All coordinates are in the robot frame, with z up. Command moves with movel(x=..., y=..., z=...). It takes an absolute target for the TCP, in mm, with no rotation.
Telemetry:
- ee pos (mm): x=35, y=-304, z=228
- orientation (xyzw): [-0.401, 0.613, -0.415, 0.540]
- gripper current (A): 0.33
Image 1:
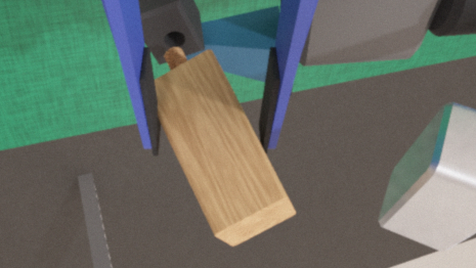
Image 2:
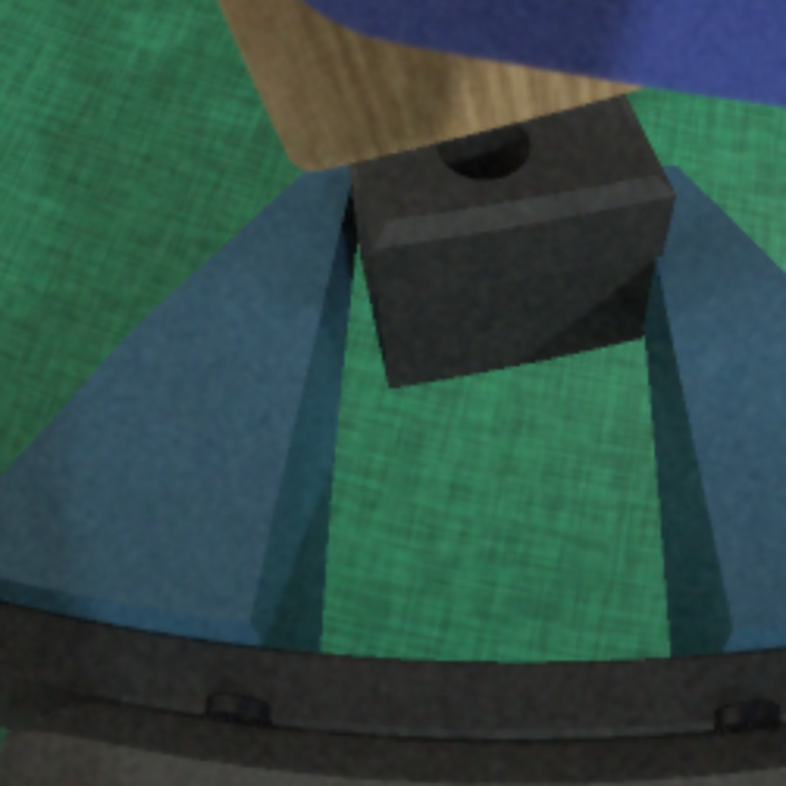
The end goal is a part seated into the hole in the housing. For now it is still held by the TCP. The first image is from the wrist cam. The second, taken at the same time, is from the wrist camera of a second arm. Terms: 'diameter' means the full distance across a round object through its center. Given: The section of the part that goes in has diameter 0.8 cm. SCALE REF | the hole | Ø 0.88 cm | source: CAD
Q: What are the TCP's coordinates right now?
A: x=35, y=-304, z=228
